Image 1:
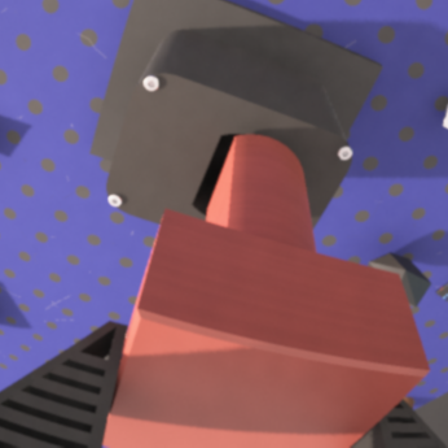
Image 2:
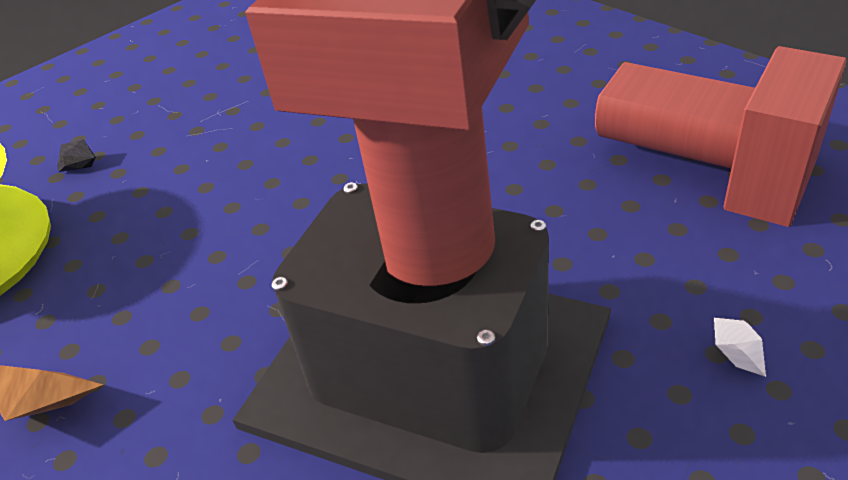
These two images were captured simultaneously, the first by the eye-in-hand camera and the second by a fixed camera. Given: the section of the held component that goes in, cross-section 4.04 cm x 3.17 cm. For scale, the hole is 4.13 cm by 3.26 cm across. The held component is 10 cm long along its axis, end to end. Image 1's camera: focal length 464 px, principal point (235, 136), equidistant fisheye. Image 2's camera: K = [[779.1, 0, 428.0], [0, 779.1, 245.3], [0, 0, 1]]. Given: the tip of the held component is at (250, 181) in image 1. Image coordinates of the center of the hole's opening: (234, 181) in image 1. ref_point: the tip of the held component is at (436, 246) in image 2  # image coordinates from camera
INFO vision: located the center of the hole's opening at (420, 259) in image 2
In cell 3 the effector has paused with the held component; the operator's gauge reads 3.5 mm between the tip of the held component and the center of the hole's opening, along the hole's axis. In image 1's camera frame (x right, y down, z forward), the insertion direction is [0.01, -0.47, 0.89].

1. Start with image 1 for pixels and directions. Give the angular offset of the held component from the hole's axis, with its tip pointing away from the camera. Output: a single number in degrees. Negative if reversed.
2
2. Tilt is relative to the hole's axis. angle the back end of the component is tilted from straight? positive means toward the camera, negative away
+2°
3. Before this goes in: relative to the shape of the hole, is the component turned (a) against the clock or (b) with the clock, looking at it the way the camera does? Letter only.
a
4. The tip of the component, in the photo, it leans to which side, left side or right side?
right
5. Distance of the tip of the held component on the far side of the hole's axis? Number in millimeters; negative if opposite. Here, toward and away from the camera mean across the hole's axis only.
-2.2
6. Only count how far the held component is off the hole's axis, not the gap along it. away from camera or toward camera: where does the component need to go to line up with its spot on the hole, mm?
away from camera, 2.2 mm
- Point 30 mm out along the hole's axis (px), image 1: (234, 230)
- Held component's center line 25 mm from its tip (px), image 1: (249, 220)
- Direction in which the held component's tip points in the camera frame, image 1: [0.04, -0.44, 0.90]
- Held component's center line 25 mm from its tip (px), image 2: (427, 189)
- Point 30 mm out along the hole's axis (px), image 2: (411, 193)
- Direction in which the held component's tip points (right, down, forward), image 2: [0.13, 0.74, 0.66]
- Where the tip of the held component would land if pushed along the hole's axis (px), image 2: (437, 254)
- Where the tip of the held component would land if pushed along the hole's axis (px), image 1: (250, 176)
